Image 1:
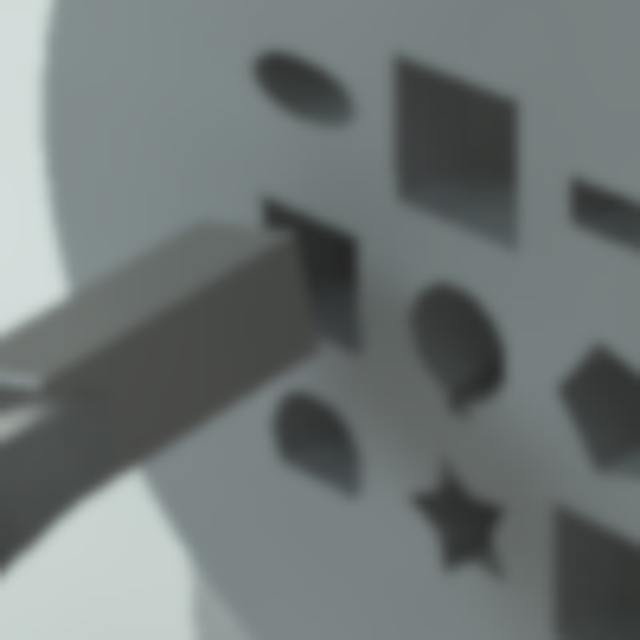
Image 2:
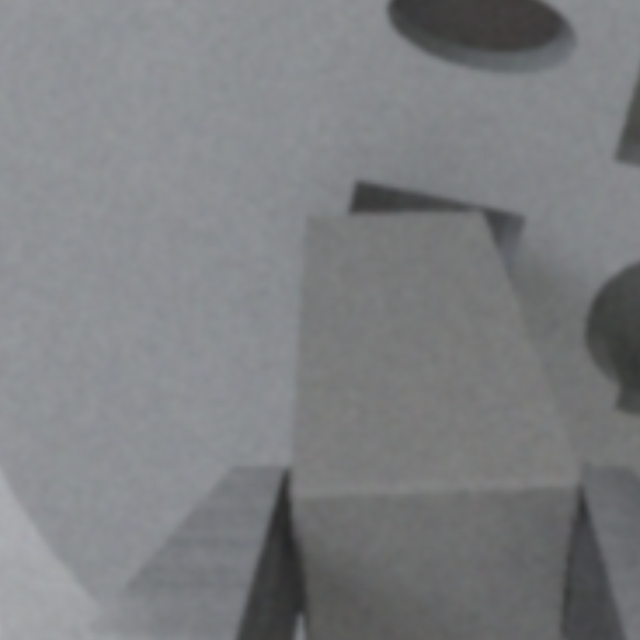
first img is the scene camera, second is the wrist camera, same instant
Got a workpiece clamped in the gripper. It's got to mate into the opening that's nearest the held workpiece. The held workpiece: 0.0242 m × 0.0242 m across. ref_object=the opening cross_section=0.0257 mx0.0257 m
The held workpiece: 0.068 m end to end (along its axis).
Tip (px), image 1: (262, 284)
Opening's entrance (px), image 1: (310, 275)
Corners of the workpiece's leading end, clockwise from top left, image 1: (205, 222), (294, 233), (319, 346), (230, 332)
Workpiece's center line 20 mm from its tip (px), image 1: (191, 327)
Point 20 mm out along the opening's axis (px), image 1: (234, 314)
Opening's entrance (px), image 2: (422, 276)
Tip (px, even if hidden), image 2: (395, 291)
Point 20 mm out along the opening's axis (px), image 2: (421, 330)
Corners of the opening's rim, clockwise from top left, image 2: (354, 179), (526, 215), (485, 367), (324, 335)
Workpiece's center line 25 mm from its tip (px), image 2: (406, 372)
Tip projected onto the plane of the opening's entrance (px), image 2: (397, 269)
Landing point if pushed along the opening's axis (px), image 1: (295, 267)
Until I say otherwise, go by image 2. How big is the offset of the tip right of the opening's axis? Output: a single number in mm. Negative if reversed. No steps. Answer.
-3.9
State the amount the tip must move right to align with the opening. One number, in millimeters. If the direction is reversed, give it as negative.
3.9
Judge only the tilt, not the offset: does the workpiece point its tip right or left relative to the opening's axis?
Left
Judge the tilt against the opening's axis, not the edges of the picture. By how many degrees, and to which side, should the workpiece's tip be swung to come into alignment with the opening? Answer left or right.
5 degrees, right
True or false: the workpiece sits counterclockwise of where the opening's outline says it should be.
True.
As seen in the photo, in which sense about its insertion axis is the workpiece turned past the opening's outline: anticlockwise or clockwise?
anticlockwise
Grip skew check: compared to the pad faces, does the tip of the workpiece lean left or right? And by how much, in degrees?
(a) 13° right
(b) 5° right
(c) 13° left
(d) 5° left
d
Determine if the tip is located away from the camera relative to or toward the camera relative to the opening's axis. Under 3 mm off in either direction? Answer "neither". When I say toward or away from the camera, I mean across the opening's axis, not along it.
neither
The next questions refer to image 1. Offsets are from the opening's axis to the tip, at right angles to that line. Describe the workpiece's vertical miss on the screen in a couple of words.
Too far up
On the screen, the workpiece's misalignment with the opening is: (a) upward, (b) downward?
(a) upward
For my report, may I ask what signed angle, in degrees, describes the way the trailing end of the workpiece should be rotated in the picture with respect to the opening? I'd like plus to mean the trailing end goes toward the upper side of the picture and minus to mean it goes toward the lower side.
+3°
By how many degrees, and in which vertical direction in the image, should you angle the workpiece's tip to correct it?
3° down
